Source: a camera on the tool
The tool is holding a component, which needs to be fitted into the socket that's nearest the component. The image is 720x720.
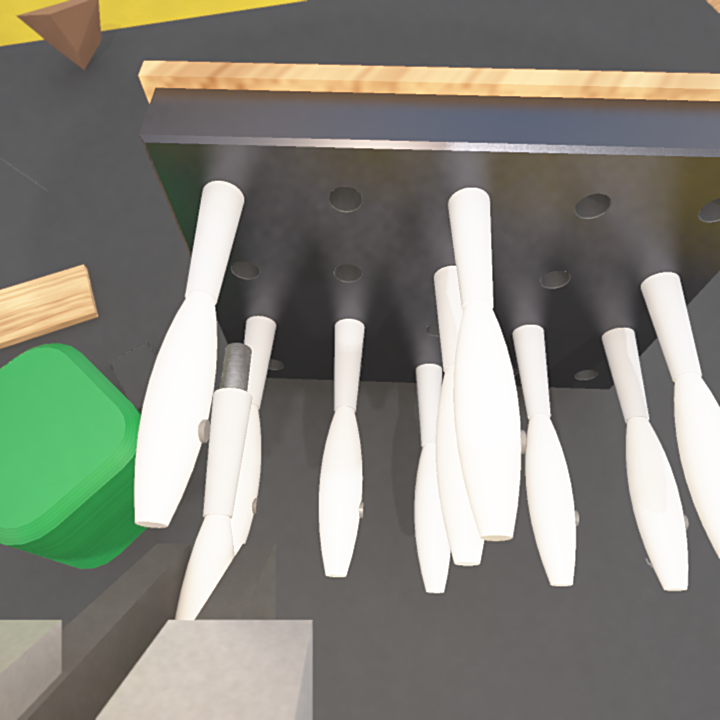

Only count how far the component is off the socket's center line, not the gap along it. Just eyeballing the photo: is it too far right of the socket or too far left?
It's too far right.
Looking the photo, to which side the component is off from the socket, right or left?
Right
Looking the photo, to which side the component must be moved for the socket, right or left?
Left
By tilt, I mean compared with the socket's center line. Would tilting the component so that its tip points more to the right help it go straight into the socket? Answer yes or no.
yes
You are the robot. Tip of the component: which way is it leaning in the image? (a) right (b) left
b
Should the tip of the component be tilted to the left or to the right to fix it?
The tip should be tilted to the right.
